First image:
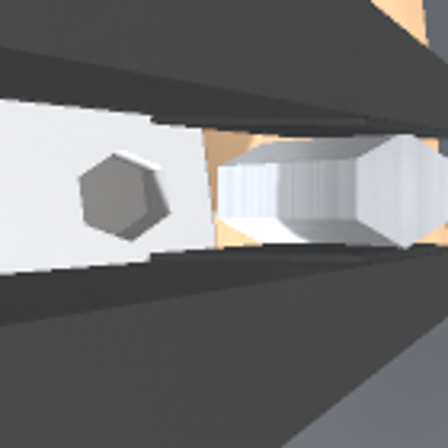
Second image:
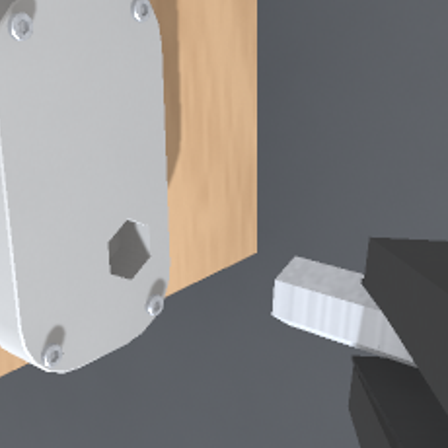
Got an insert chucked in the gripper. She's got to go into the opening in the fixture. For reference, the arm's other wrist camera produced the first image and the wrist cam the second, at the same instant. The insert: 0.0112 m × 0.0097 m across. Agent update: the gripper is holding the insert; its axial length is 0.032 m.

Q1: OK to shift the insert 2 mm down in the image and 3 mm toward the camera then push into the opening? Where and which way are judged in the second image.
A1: Not yet. Turn the insert 7 deg counterclockwise, as seen from its back end. Then make that move, and slide it straight in.
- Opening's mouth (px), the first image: (125, 195)
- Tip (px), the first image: (263, 192)
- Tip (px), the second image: (292, 290)
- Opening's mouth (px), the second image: (129, 249)
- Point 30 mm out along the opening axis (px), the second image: (267, 293)
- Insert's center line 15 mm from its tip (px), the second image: (379, 317)
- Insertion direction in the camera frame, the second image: [-0.72, -0.21, 0.66]
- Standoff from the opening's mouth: 32 mm
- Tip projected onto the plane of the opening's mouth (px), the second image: (142, 244)
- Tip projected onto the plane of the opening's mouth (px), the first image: (152, 193)
